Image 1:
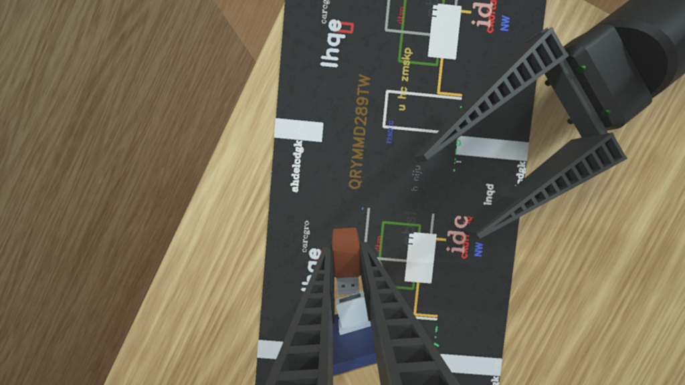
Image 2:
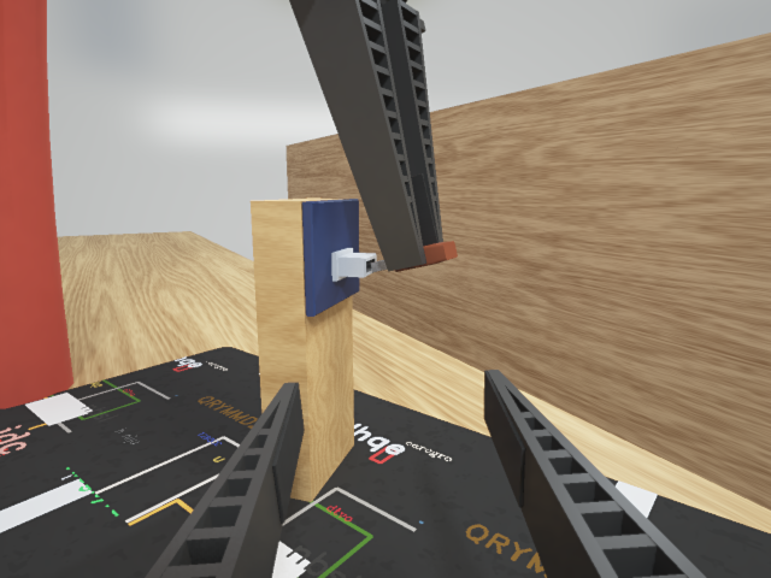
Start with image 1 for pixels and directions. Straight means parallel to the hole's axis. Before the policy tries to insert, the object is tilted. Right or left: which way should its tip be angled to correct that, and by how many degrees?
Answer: Right, 11.3 degrees
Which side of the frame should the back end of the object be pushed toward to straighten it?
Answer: Left
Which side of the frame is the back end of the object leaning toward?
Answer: Right
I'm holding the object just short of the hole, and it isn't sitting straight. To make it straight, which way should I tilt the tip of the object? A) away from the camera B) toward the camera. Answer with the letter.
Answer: B
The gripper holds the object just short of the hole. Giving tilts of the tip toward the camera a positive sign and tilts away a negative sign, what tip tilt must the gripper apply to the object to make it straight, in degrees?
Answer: +16.3°
